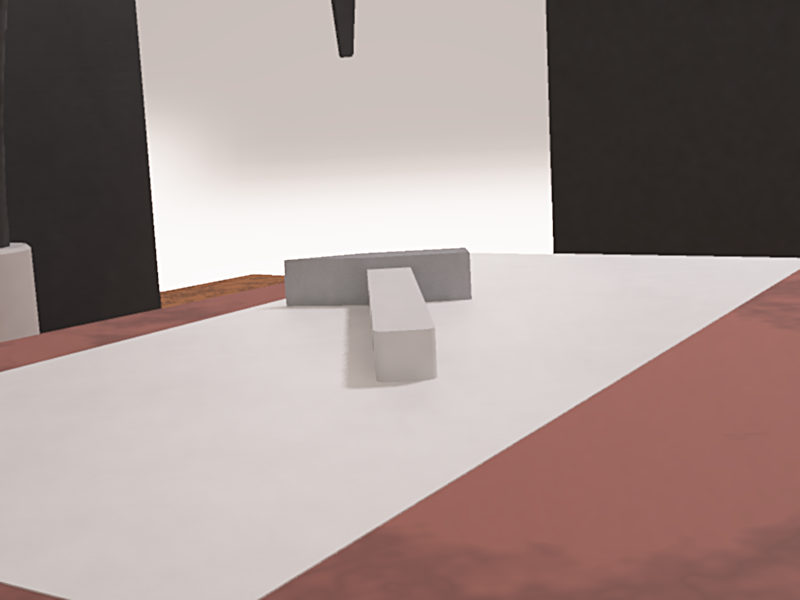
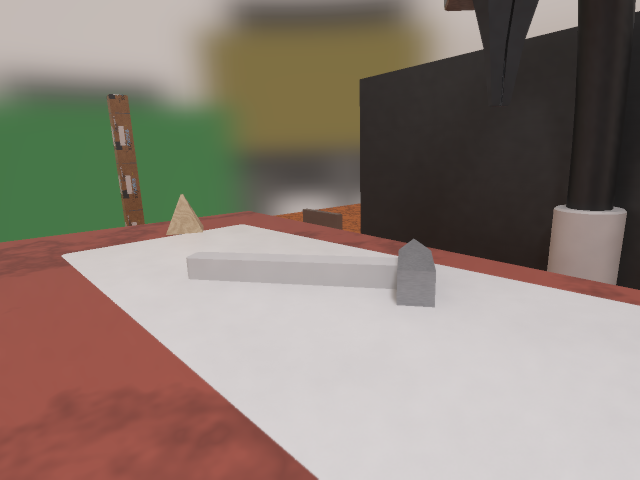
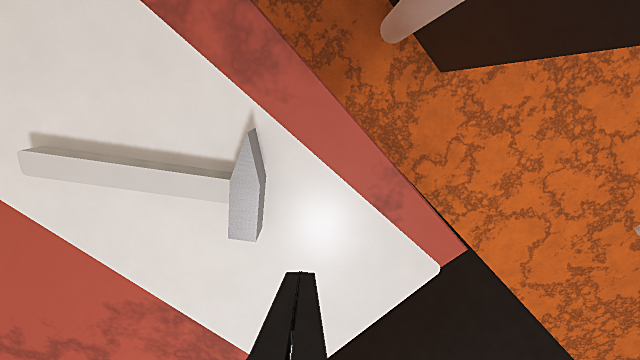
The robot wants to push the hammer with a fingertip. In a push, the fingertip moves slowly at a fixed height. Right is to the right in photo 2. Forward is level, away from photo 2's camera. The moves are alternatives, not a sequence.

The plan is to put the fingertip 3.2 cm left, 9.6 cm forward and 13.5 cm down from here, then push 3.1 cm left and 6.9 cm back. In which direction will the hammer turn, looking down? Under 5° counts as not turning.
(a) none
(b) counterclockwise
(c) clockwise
a

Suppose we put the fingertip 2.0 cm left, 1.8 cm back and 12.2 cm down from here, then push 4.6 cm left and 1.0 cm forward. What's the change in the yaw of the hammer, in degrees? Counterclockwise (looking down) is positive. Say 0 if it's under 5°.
0
